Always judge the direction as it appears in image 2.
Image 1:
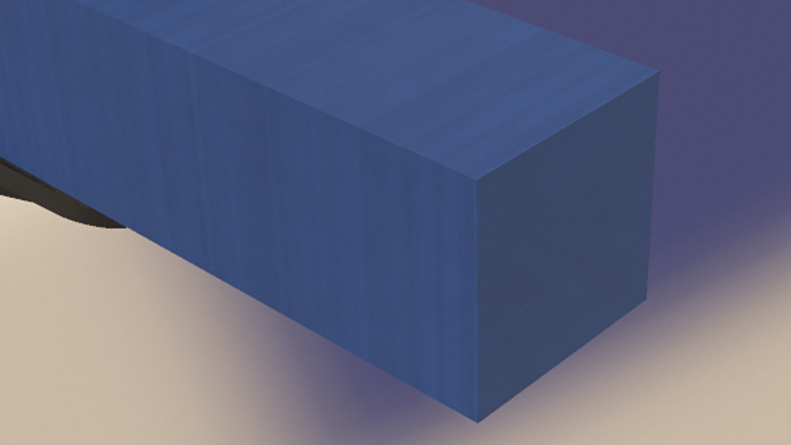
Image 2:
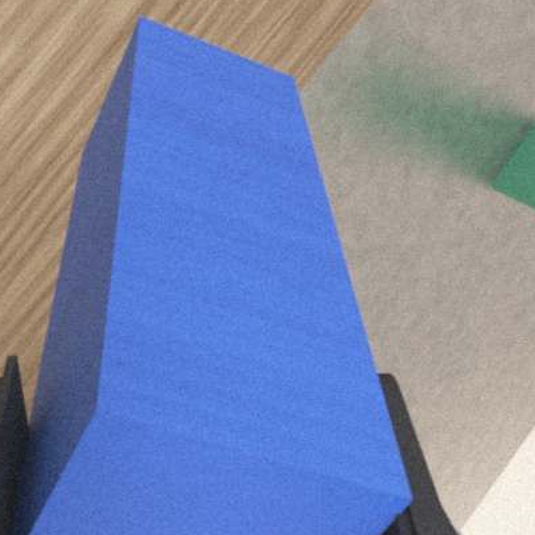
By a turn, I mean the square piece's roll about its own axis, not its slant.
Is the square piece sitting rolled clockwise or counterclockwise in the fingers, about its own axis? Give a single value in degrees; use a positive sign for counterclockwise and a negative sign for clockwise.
-24
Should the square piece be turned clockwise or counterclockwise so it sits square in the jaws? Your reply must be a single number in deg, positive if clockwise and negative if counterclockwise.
-24
